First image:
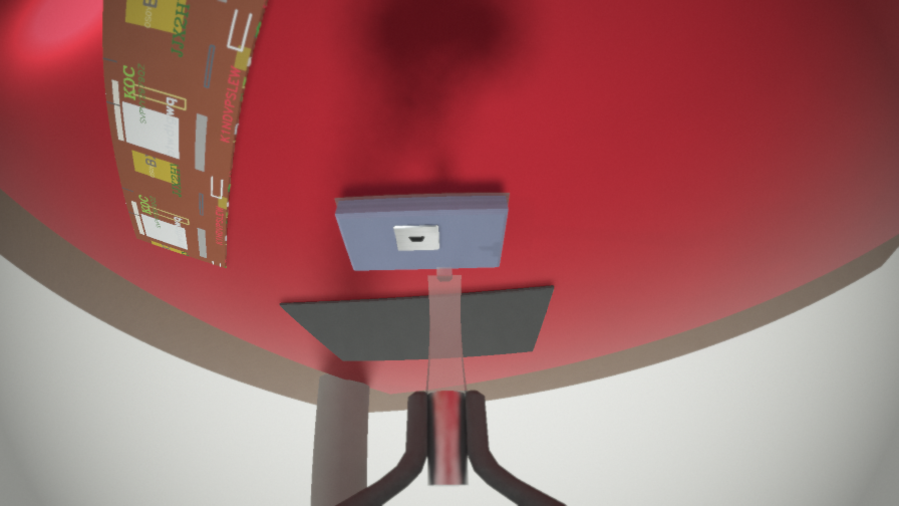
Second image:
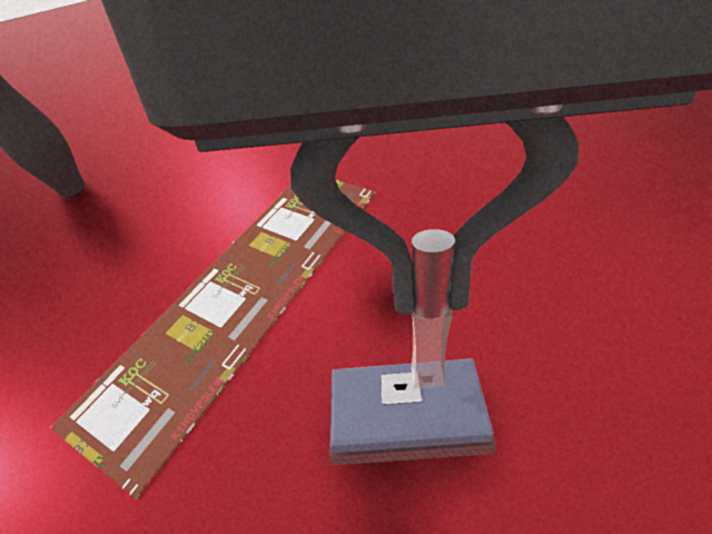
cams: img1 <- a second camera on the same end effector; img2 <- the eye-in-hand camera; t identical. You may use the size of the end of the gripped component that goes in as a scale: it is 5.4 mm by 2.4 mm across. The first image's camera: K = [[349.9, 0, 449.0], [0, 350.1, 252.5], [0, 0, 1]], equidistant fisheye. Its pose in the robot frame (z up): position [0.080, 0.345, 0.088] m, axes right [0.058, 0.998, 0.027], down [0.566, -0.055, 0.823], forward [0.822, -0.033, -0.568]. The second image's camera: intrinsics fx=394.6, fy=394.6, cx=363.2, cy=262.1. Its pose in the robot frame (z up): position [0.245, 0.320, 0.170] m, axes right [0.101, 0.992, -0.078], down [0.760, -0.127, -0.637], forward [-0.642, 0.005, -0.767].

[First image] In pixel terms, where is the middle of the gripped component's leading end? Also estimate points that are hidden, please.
(444, 268)
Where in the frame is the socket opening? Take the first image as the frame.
(417, 239)
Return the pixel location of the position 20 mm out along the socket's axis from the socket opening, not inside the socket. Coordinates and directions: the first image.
(415, 283)
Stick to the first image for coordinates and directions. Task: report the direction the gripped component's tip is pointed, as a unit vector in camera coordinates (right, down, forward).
[-0.02, -0.75, 0.66]
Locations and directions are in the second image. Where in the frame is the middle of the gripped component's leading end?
(427, 385)
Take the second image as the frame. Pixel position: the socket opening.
(400, 387)
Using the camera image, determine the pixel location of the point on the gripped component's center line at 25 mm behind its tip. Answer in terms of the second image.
(428, 348)
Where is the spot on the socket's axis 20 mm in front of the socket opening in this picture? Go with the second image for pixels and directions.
(399, 360)
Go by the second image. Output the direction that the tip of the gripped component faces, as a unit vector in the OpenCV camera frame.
[0.09, 0.72, 0.69]
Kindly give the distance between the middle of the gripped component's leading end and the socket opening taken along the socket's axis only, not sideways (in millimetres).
10
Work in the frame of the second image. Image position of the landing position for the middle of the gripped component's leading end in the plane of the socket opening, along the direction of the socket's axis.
(426, 397)
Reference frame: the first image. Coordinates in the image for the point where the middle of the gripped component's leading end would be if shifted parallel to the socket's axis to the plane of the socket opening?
(444, 248)
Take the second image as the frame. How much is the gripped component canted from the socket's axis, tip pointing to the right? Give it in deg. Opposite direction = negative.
+1
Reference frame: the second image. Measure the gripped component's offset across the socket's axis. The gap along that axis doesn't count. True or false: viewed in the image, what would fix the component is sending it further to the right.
False
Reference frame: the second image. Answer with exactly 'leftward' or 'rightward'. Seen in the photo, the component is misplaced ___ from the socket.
rightward
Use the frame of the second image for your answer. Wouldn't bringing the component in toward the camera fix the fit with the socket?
No
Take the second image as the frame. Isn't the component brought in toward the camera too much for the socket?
Yes
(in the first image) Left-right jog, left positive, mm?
10 mm
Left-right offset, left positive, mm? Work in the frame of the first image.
-10 mm
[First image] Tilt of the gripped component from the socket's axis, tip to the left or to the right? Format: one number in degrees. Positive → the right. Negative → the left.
0
